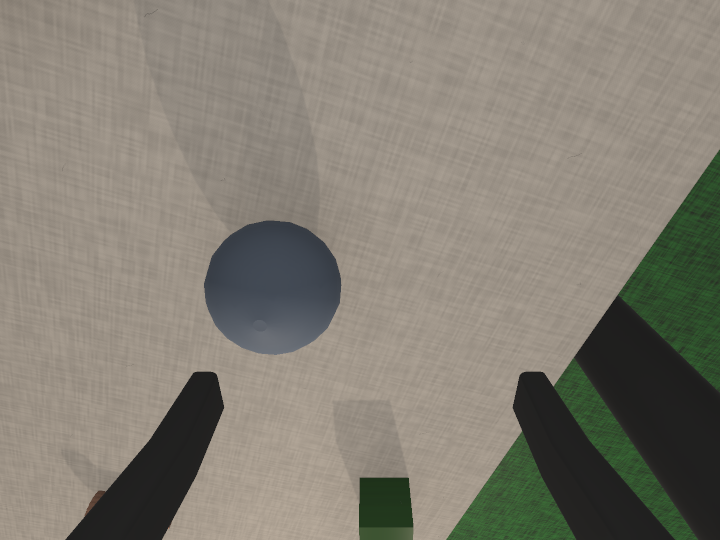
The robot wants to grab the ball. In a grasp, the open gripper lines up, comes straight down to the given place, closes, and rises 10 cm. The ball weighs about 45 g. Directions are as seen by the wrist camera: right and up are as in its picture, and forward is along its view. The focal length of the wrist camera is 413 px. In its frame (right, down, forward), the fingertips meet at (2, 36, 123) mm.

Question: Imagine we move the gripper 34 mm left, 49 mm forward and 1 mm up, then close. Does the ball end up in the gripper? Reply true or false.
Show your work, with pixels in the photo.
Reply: Open fingertips: (179, 354) and (389, 354)
Their height above the table: 32 mm
Way in: clear.
The fingers overlap it by 9 mm from their tips.
They meet a corner or a slope.
That's too steep for friction to hold.
Answer: false
